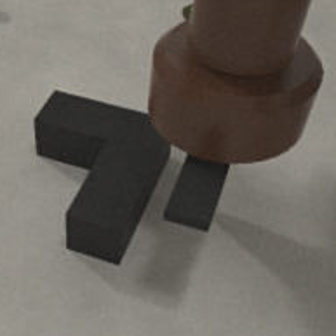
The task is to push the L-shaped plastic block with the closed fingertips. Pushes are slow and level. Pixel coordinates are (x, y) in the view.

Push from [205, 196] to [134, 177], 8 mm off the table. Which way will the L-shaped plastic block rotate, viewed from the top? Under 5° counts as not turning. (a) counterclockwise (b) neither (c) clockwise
b
